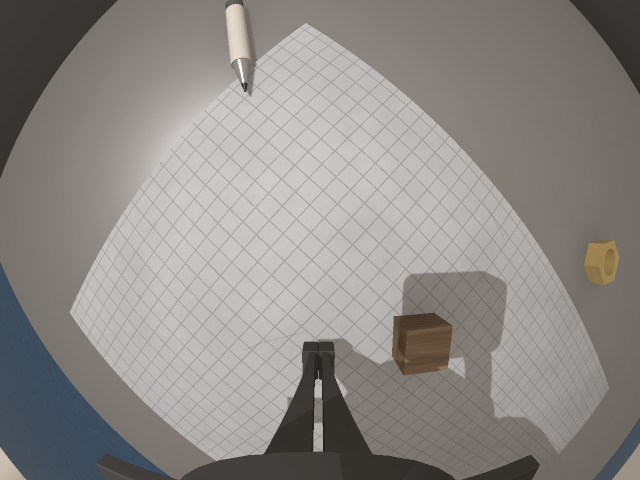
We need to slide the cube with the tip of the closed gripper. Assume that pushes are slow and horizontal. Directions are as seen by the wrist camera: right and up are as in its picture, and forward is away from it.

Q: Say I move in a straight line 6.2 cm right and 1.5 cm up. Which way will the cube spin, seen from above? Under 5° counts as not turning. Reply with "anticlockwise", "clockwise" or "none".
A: clockwise

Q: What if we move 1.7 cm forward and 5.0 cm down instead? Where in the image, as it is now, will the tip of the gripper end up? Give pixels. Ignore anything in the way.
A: (318, 408)
